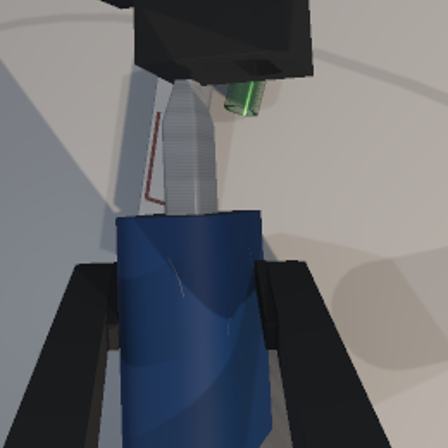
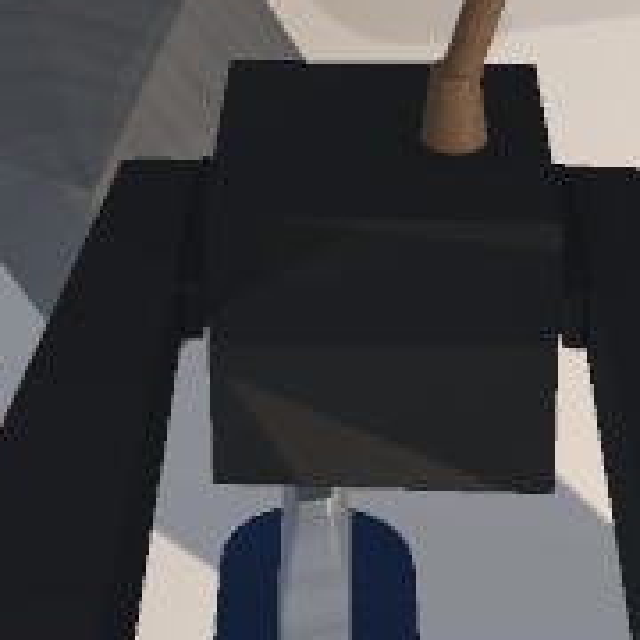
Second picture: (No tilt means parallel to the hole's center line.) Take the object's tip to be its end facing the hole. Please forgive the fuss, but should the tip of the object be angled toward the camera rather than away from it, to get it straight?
No
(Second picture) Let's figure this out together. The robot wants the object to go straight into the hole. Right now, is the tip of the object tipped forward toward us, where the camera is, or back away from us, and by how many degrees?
Forward toward us, 3.3 degrees.
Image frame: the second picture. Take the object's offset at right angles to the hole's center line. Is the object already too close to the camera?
Yes
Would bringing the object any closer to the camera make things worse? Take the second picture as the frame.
Yes
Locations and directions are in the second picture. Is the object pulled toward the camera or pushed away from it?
pulled
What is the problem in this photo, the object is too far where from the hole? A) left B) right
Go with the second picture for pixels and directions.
A
